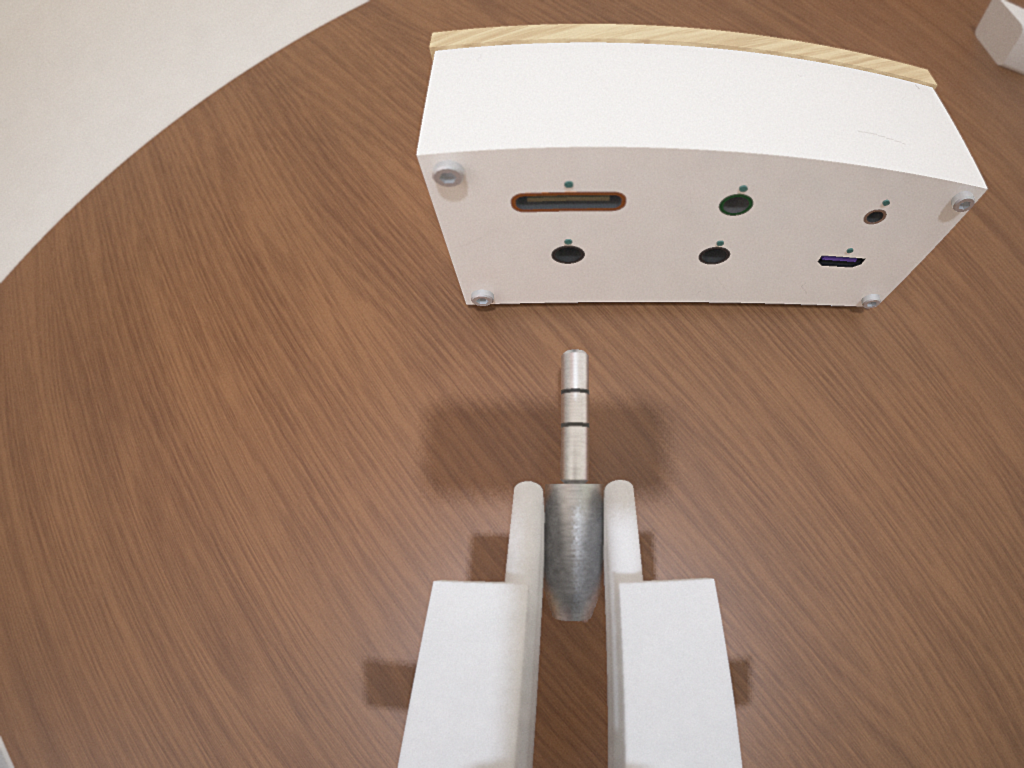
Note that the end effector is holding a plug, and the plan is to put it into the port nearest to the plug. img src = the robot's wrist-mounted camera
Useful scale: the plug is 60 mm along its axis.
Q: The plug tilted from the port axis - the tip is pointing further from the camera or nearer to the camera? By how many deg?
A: nearer, 9°
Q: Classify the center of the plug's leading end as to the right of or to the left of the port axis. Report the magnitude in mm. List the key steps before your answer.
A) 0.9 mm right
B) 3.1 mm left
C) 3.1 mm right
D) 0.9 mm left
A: Tip at (574, 351), port at (568, 254)
Gap along the axis ≈ 27.0 mm
Pushed straight in, it lands at (571, 253)
Its miss has a component of 3.4 px to the right
Scale that way ≈ 3.97 px/mm
Offset = 3.4 / 3.97 = 0.9 mm
So: A
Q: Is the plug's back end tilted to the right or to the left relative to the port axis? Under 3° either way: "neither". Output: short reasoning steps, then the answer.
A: Tip at (574, 351)
50 mm back along its center line: (573, 573)
If it were straight, that would be at (577, 576)
The difference has a component of 4.7 px to the left
At about 4.67 px/mm, that's 4.7 / 4.67 = 1.0 mm
Its back end leans asin(1.0 / 50) = 1° that way, so its tip points to the right
So: neither
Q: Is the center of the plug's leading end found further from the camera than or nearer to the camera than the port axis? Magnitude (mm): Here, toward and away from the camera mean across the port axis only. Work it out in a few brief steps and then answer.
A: Tip at (574, 351), port at (568, 254)
Gap along the axis ≈ 27.0 mm
Pushed straight in, it lands at (571, 253)
Its miss has a component of 1.5 px nearer to the camera
Scale that way ≈ 2.16 px/mm
Offset = 1.5 / 2.16 = 0.7 mm
So: nearer, 0.7 mm
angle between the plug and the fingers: 43°
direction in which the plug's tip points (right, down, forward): [0.02, -0.98, 0.19]
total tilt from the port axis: 9°
